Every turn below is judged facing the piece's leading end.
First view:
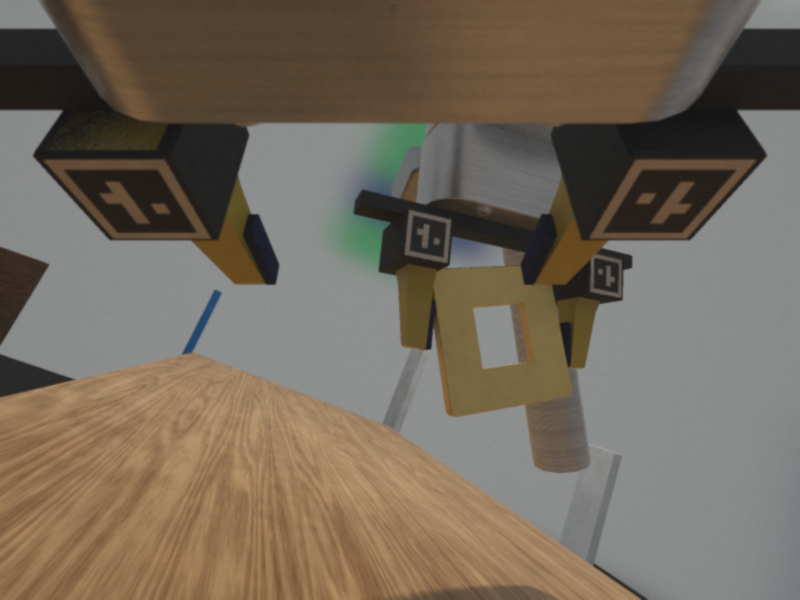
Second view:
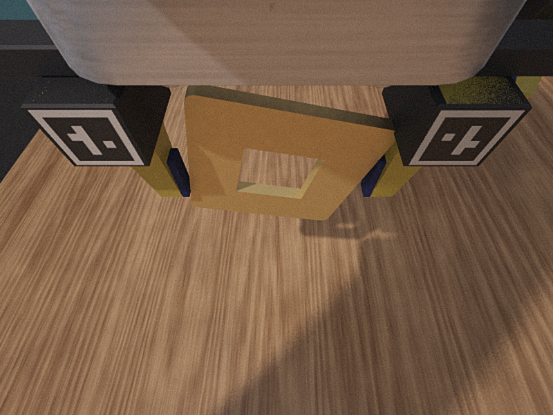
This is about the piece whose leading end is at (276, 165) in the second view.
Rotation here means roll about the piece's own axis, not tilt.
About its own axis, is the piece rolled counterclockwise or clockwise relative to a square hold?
counterclockwise
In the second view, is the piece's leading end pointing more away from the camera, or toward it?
away
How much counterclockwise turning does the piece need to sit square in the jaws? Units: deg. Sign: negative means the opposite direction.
-13
